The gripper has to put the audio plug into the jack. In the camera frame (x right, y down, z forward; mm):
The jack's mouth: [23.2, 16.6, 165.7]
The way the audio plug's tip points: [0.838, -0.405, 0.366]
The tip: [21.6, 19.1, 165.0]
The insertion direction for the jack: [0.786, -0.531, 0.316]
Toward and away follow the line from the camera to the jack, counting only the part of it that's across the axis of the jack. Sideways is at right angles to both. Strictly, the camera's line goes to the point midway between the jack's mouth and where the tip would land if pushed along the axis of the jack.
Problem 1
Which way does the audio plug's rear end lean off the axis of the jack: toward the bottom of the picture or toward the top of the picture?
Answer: Up
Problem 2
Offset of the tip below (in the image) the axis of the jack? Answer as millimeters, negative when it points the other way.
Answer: 1
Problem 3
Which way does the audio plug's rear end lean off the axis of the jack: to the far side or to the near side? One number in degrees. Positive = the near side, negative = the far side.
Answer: 5
